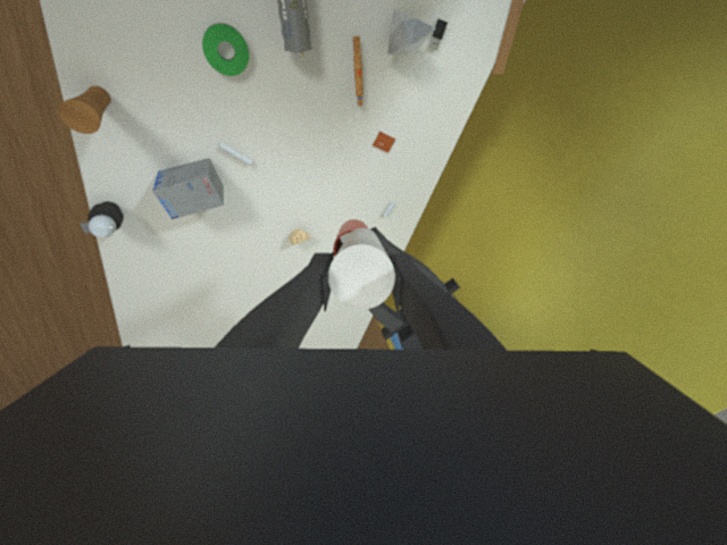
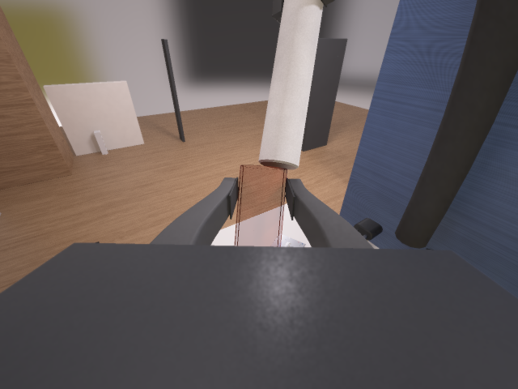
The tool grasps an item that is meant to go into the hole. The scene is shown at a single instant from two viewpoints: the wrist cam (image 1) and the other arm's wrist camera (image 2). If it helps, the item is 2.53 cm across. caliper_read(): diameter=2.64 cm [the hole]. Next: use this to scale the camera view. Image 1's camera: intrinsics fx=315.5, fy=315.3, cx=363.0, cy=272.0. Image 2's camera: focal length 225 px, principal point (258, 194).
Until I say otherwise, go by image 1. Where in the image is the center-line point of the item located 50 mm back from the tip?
(362, 252)
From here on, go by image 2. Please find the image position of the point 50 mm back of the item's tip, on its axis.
(290, 88)
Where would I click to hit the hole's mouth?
(263, 167)
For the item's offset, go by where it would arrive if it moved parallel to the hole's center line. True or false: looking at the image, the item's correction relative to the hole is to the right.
False
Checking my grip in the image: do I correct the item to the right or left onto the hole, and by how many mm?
Left, 8.9 mm
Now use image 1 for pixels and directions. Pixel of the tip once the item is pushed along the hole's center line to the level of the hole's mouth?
(362, 243)
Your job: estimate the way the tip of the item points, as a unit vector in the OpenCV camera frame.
[0.00, -0.19, 0.98]
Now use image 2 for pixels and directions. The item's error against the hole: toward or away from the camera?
Toward
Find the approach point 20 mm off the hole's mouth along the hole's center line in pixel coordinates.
(266, 135)
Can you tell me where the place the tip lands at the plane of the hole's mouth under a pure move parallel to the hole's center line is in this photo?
(277, 168)
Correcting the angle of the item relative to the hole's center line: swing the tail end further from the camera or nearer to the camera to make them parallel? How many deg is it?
Nearer, 5°
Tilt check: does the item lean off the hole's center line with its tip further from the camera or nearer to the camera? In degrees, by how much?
Nearer, 5°
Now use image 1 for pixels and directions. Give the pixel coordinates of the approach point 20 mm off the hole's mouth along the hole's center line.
(351, 256)
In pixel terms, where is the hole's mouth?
(352, 249)
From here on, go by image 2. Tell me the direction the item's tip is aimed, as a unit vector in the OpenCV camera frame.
[-0.16, 0.99, -0.04]
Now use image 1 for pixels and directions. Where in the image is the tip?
(362, 244)
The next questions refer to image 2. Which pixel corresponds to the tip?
(278, 166)
